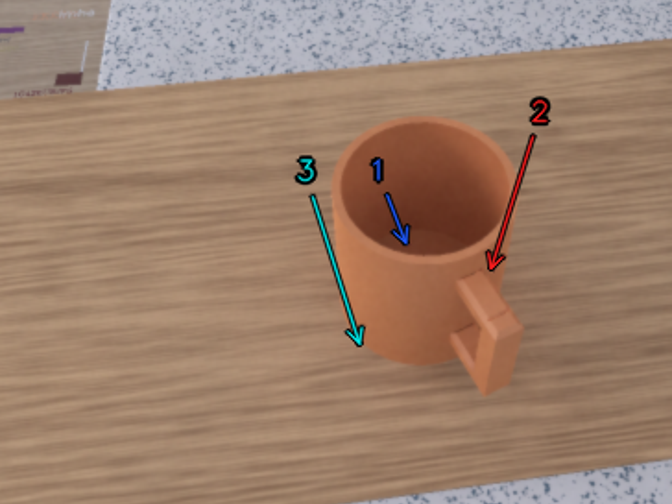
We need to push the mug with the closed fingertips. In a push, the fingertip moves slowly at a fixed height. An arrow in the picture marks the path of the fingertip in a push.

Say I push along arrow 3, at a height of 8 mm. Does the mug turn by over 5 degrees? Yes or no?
Yes
